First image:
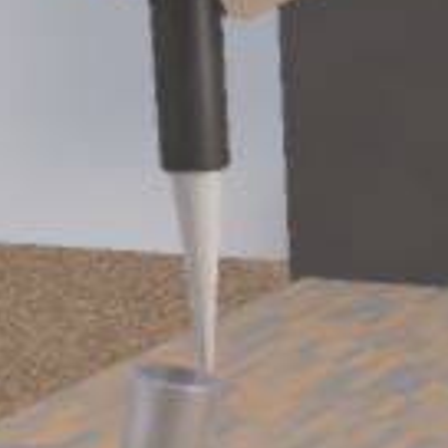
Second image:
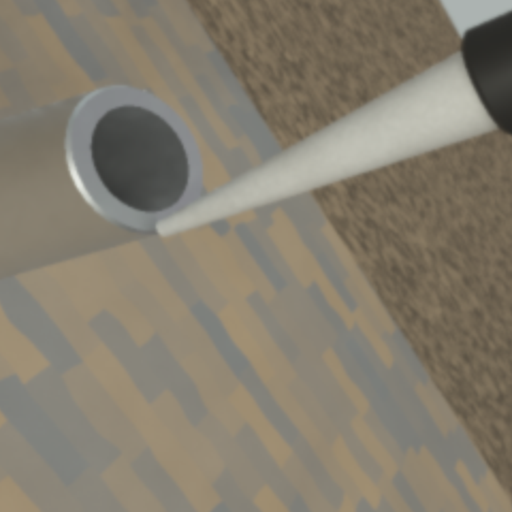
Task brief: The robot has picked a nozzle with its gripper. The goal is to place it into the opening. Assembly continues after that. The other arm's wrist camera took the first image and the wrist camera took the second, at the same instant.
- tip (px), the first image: (207, 371)
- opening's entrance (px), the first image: (175, 375)
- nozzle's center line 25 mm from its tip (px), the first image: (201, 264)
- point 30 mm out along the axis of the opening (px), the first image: (195, 245)
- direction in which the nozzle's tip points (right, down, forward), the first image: [0.05, 0.96, 0.28]
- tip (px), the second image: (162, 228)
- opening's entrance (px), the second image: (143, 158)
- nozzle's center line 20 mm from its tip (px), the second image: (304, 167)
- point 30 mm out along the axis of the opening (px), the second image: (347, 97)
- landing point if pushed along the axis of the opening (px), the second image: (160, 229)
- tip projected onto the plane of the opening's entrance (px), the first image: (207, 372)

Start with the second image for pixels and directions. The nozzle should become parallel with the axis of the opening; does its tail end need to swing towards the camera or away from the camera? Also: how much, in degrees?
9 degrees towards

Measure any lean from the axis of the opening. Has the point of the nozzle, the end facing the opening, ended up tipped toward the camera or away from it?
Toward the camera

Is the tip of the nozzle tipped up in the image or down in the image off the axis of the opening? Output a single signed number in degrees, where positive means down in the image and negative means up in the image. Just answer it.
7

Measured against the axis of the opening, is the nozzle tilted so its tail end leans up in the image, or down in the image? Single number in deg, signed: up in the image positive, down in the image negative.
7

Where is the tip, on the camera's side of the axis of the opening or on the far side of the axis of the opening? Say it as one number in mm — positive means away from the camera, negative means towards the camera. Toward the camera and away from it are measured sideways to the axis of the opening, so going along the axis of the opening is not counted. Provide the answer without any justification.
-1.5

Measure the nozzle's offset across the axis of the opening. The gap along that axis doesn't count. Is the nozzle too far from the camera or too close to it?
Too close to the camera, by 1.5 mm.
